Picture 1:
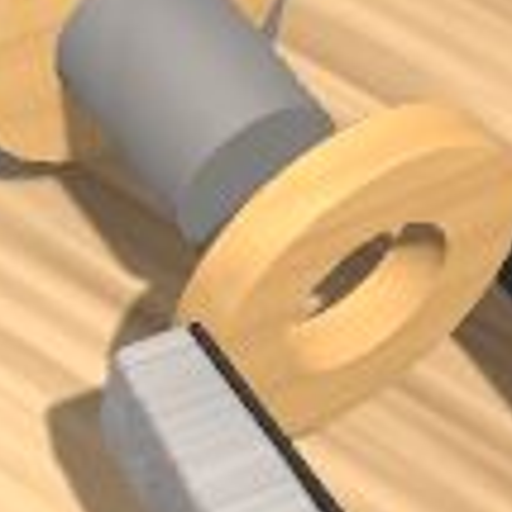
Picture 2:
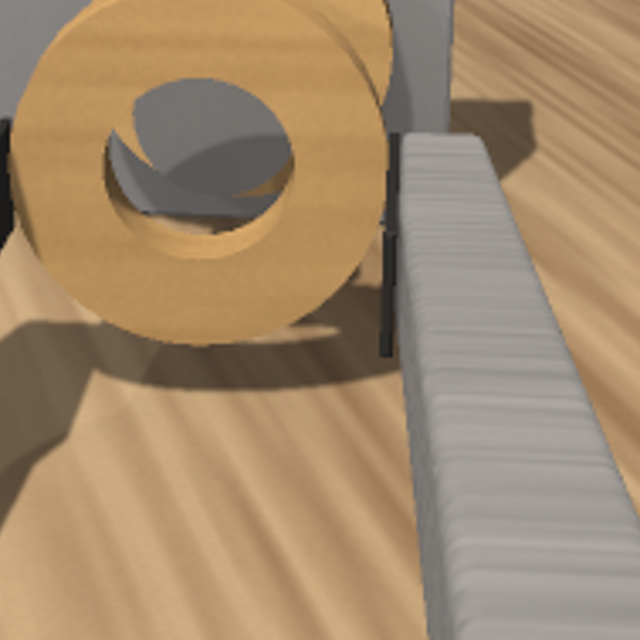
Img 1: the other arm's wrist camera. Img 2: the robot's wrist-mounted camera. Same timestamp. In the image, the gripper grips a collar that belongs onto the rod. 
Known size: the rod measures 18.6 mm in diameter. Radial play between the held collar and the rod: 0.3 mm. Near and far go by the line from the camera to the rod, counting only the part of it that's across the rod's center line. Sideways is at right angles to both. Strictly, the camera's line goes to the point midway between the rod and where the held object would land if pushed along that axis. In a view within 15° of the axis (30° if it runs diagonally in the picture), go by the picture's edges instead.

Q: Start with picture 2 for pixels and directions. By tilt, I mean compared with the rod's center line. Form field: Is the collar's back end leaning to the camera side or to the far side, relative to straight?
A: The back end leans 2° to the camera side.

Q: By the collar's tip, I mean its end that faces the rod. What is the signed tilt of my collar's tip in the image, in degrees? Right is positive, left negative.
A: -3°

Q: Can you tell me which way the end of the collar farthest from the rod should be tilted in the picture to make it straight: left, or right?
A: Left

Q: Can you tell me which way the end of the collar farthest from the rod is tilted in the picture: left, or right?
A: Right

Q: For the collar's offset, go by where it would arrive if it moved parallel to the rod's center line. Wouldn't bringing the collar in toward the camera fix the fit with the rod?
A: No

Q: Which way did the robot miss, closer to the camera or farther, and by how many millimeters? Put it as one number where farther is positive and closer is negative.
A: -0.9 mm

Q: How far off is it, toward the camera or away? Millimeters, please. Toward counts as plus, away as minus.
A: +0.9 mm
